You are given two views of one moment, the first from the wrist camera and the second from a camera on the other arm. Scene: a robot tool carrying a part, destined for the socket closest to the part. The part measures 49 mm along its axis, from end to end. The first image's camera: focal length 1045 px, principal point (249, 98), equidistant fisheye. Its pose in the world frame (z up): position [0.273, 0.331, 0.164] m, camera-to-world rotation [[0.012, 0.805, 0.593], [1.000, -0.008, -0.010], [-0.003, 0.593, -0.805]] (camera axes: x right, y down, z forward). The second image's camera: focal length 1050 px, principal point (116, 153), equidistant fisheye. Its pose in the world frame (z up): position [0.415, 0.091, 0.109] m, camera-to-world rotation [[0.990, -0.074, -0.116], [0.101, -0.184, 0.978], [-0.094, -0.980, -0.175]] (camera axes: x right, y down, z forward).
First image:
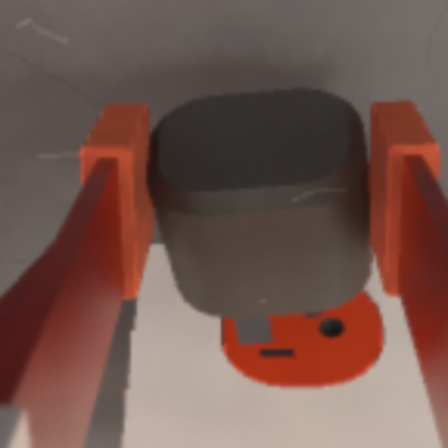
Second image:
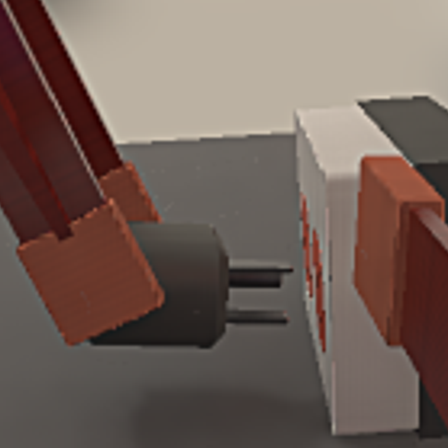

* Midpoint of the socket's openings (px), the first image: (302, 328)
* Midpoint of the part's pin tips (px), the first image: (282, 311)
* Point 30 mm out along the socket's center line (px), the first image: (305, 220)
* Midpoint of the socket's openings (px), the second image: (318, 290)
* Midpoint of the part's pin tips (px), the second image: (285, 286)
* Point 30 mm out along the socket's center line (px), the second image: (198, 298)
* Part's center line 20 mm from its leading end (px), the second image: (203, 284)
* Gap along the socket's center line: 0.85 cm
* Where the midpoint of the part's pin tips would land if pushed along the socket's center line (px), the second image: (319, 283)
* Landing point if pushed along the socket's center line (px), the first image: (282, 340)
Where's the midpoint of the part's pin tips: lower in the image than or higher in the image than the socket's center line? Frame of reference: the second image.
Higher
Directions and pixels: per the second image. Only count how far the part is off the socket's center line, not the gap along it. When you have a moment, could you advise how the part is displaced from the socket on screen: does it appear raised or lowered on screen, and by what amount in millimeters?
Raised, 1.7 mm
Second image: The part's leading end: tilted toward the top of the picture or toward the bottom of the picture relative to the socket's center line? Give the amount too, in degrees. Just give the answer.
Down, 5°
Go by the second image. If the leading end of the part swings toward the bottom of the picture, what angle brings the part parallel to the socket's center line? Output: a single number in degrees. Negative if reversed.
-5
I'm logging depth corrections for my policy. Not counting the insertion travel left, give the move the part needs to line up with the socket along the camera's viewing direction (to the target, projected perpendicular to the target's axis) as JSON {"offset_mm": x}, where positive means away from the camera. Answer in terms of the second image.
{"offset_mm": 4.8}
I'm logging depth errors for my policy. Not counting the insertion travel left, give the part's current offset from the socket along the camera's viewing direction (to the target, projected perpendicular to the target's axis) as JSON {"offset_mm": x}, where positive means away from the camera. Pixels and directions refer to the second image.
{"offset_mm": -4.8}
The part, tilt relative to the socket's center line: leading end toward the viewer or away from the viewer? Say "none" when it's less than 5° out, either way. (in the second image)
Away
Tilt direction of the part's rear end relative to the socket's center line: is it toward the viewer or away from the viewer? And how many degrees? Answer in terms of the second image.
Toward, 8°
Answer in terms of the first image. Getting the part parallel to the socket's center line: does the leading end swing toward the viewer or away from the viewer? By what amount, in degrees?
Toward, 8°
